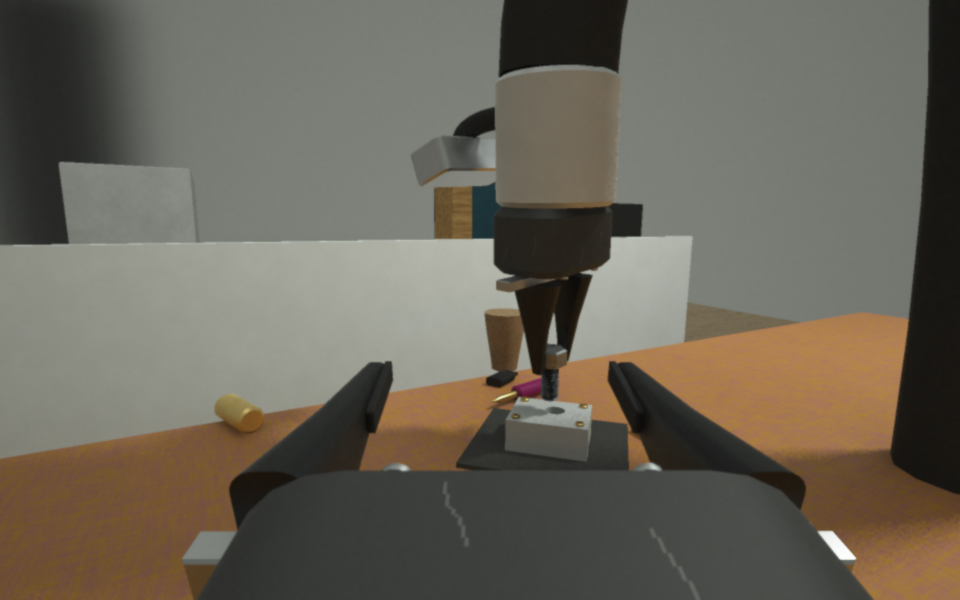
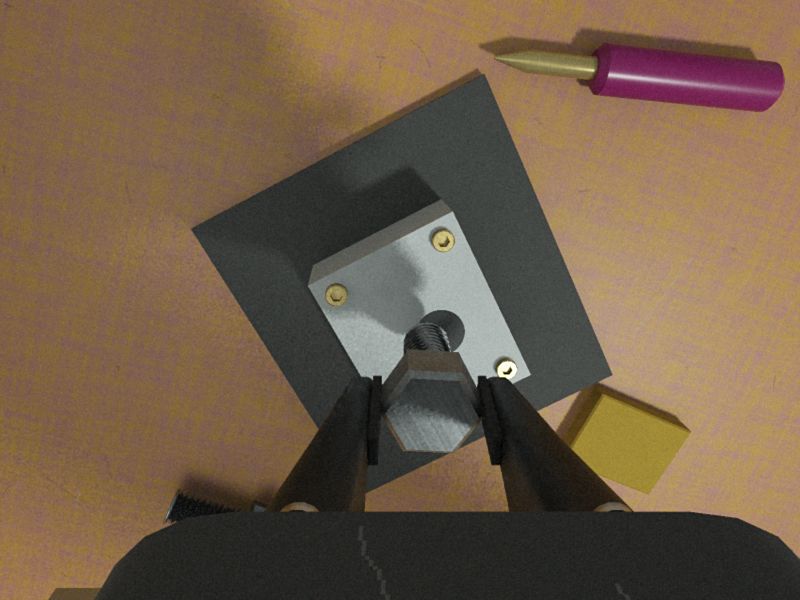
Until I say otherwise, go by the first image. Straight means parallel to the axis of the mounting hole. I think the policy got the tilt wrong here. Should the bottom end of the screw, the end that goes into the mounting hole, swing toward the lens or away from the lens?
toward

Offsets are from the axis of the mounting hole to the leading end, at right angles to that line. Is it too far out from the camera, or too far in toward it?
Too far in toward the camera, 3.5 mm.

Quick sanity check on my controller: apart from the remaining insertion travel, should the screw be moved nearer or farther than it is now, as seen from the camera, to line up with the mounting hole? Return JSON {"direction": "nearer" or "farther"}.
{"direction": "farther"}

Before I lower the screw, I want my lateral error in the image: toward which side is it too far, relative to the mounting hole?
The left.

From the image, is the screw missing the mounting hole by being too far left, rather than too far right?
Yes
